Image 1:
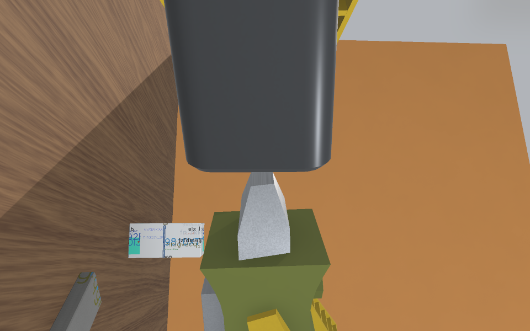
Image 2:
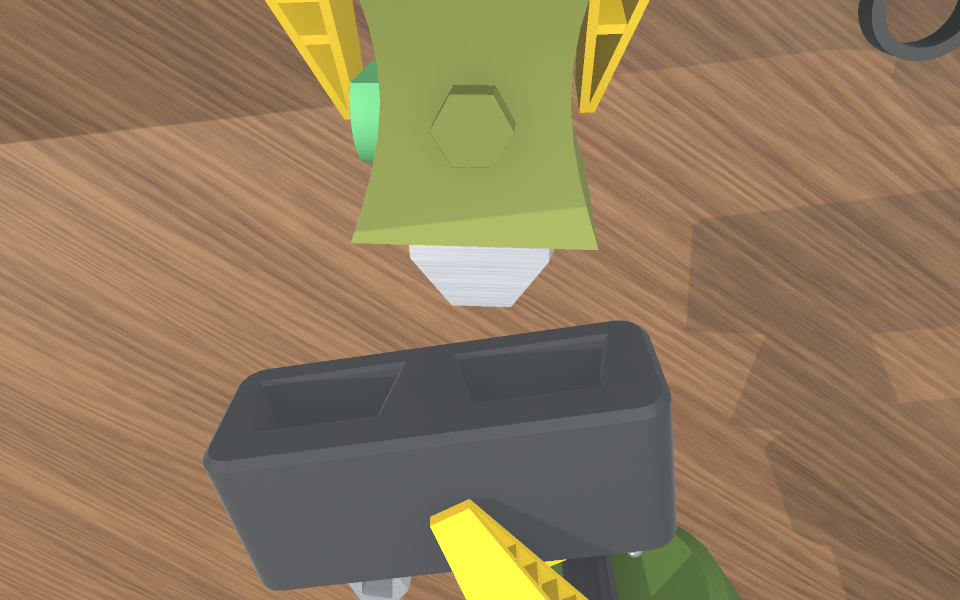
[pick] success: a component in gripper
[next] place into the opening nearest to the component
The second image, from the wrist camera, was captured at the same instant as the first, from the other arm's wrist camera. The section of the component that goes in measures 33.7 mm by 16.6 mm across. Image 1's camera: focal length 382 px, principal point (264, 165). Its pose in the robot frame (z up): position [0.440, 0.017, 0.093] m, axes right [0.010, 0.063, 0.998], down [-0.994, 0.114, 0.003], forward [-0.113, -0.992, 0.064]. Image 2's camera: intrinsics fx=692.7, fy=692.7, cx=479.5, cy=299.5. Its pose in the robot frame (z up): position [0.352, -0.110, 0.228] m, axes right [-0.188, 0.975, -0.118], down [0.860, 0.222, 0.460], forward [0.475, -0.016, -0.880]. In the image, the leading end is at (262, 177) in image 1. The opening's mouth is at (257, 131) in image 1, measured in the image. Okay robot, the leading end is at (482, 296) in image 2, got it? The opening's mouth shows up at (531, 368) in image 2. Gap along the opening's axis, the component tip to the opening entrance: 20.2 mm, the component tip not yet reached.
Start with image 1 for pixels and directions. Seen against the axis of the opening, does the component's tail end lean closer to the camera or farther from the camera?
Closer

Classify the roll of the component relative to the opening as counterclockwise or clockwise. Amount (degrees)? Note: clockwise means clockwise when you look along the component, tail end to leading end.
Clockwise, 4°

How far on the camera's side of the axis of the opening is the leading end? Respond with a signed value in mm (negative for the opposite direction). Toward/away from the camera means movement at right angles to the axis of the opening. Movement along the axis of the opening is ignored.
-8

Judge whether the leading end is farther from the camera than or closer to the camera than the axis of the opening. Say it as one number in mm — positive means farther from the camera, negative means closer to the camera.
8

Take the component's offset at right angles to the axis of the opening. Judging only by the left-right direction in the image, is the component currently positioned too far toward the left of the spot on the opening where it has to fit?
No

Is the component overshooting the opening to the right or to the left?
right
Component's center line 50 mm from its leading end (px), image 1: (266, 301)
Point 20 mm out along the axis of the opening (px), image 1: (259, 188)
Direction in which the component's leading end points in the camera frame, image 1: [-0.03, -0.95, -0.30]
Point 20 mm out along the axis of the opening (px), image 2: (519, 291)
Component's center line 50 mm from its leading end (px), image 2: (481, 47)
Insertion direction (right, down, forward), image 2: [0.17, 0.85, 0.50]
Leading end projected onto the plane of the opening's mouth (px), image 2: (497, 373)
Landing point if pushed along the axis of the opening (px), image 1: (260, 122)

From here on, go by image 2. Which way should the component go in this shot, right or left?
It should go right.

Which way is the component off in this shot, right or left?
It's off to the left.
